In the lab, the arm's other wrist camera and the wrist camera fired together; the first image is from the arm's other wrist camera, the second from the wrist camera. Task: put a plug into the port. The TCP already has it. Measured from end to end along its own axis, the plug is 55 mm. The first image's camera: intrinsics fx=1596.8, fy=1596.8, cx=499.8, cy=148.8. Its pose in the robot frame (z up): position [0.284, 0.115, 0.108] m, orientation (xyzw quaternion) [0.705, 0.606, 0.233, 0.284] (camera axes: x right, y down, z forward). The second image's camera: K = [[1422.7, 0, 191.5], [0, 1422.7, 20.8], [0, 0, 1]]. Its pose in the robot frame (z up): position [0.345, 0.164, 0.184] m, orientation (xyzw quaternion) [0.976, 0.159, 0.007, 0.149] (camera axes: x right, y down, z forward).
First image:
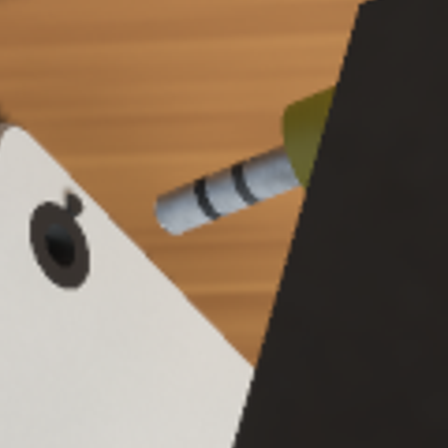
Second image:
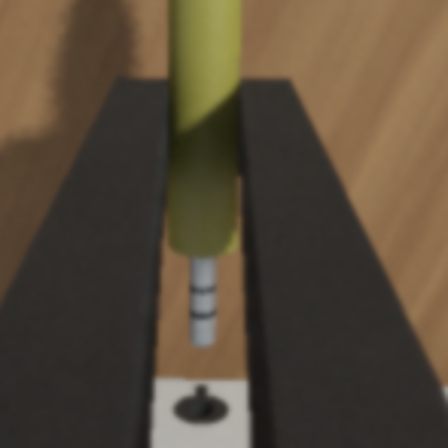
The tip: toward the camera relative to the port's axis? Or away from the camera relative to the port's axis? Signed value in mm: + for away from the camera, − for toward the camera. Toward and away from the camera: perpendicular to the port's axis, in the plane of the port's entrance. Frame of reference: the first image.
-0.8
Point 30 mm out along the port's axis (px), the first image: (374, 128)
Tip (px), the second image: (202, 342)
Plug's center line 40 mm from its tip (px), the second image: (203, 48)
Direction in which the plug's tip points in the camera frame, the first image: [-0.89, 0.34, 0.30]
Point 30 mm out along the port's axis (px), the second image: (202, 202)
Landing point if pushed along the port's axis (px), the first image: (57, 255)
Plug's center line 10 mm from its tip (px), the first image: (269, 173)
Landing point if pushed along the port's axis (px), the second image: (201, 413)
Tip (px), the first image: (163, 216)
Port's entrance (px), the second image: (201, 409)
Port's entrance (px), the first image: (60, 245)
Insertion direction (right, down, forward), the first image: [-0.89, 0.32, 0.32]
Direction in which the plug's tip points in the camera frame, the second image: [0.00, 0.96, 0.26]
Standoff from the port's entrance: 10.6 mm
